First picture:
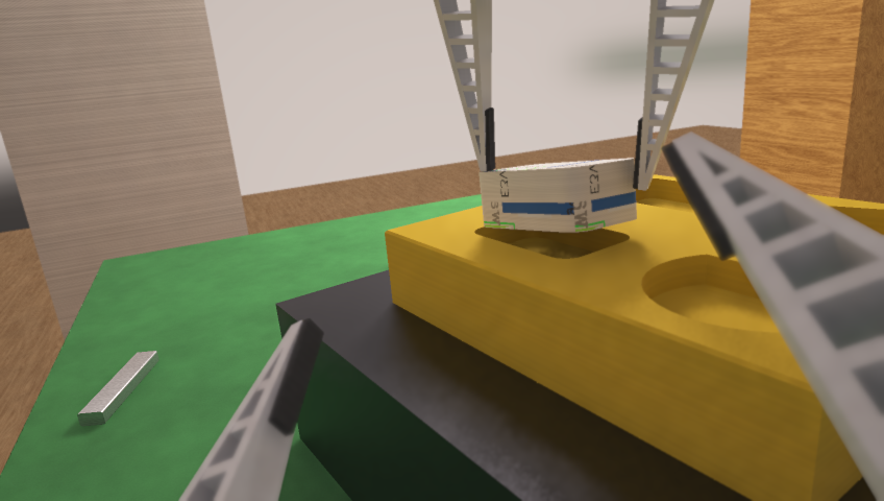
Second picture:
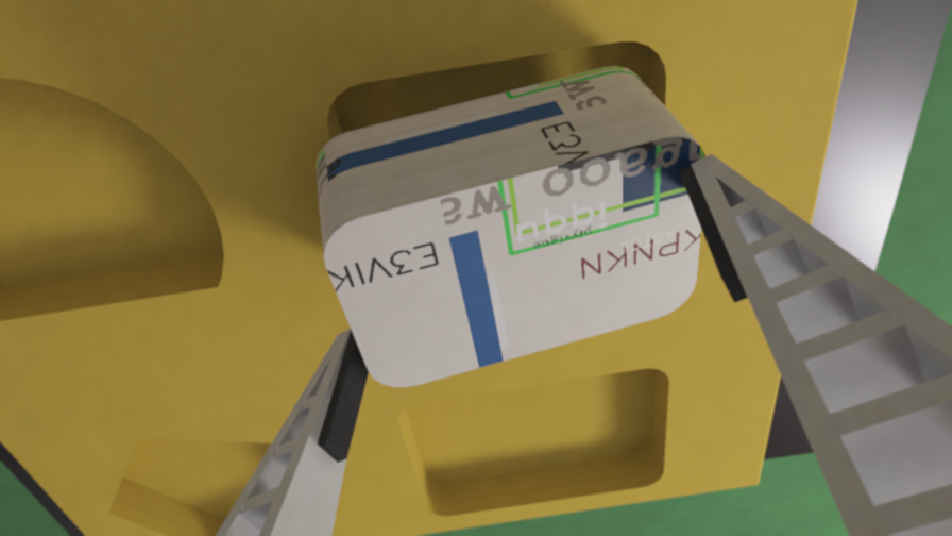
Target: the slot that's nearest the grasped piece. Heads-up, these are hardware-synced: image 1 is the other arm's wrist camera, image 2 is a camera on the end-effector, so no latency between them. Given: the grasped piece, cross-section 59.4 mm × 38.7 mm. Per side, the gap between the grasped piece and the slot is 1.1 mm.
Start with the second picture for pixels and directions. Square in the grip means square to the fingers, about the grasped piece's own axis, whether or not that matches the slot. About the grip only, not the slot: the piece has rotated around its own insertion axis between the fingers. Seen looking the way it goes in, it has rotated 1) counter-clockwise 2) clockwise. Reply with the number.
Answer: 2
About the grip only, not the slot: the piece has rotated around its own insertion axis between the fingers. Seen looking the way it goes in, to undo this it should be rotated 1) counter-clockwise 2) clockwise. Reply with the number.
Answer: 1
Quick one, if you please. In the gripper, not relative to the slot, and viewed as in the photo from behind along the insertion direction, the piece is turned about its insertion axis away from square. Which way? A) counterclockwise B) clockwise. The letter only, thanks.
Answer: B
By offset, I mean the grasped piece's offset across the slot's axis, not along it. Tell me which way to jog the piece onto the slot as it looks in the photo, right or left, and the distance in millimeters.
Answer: Right, 3.1 millimeters
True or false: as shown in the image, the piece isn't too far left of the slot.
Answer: False
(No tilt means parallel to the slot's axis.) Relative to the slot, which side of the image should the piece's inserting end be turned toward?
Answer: Right
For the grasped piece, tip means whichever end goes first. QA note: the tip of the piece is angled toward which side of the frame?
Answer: Left
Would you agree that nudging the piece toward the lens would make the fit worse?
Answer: No
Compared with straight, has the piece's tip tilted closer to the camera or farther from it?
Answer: Closer to the camera.
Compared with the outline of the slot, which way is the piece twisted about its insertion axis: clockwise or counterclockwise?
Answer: It's twisted counterclockwise.
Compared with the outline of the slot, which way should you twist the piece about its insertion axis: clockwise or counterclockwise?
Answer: Twist it clockwise.
